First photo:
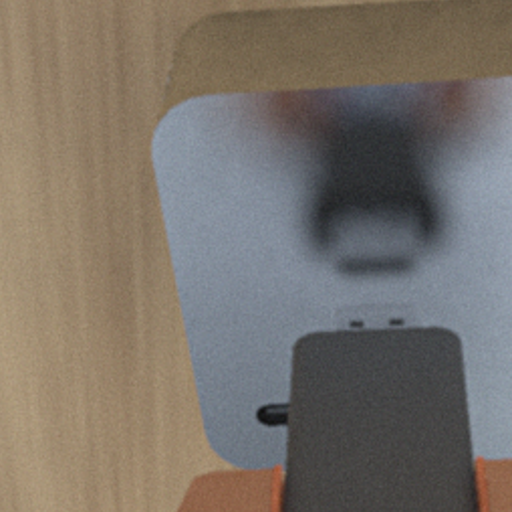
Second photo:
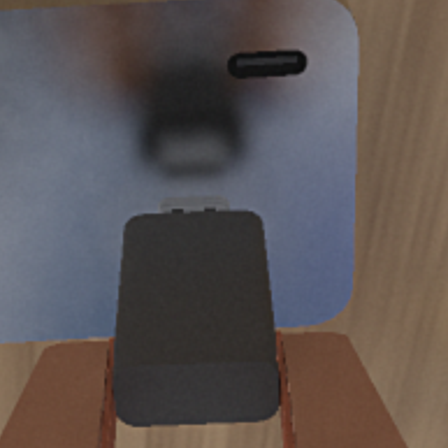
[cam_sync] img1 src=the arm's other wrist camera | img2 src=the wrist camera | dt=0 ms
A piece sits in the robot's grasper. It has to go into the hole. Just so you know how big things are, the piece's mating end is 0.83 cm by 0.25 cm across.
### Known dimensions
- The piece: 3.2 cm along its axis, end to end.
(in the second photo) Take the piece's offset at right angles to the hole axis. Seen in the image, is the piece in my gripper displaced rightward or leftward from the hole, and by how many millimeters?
Leftward, 9.5 mm
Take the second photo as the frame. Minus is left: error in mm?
-9.5 mm
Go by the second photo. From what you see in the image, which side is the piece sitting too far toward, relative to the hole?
The left
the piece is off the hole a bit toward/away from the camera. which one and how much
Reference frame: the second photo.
away, 15.2 mm
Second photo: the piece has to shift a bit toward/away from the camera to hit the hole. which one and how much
toward, 15.2 mm
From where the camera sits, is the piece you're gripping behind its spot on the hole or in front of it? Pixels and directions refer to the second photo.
Behind
